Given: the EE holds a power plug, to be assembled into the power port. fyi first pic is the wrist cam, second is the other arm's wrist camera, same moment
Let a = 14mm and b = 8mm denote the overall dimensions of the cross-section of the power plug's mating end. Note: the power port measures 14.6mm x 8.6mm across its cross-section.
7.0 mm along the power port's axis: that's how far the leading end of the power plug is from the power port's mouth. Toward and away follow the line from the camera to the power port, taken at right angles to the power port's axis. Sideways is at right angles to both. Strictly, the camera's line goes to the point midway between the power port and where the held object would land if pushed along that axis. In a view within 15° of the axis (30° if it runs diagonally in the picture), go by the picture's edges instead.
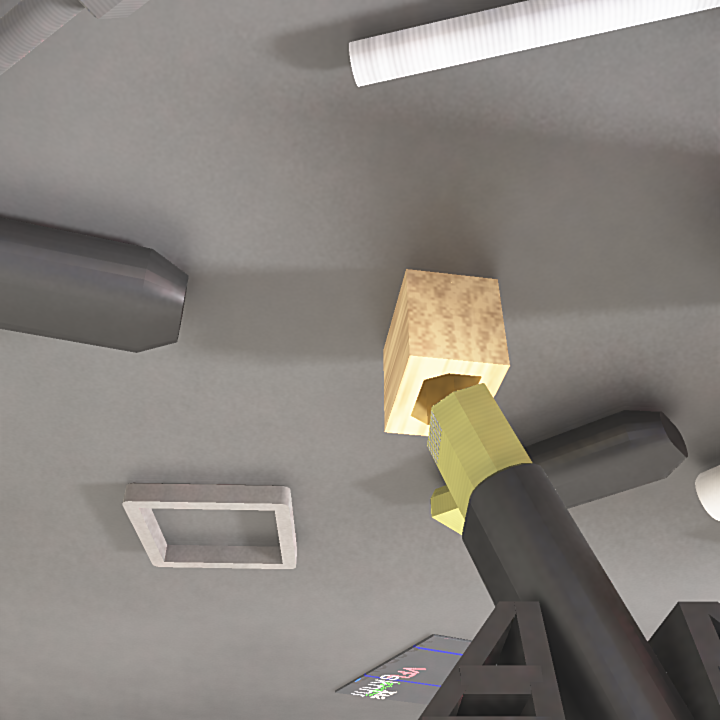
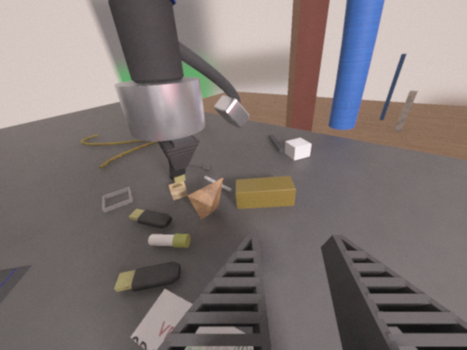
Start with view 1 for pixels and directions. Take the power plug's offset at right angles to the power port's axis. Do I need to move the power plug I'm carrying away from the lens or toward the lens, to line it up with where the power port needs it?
I need to move it away from the lens.

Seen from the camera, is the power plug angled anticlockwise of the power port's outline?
Yes

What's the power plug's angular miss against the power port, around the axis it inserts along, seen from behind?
9 degrees counterclockwise

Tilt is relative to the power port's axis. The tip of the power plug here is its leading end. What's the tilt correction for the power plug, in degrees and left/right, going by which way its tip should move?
21° right

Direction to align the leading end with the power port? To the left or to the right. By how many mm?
1.3 mm left

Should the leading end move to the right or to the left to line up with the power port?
left

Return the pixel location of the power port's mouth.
[443, 400]

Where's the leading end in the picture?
[453, 418]

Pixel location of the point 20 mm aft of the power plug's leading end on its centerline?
[517, 535]

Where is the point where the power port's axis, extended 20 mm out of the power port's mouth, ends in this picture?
[451, 516]

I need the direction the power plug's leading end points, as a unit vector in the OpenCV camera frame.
[-0.34, -0.72, 0.60]

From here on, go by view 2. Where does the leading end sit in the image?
[179, 180]

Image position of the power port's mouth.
[176, 185]

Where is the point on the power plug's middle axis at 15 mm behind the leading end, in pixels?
[178, 173]

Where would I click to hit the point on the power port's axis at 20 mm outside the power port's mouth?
[173, 173]

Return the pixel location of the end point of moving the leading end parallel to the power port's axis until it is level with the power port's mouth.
[180, 184]

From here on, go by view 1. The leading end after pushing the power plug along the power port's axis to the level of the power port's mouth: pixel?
[450, 380]

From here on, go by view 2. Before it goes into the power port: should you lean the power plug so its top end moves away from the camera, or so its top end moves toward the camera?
away
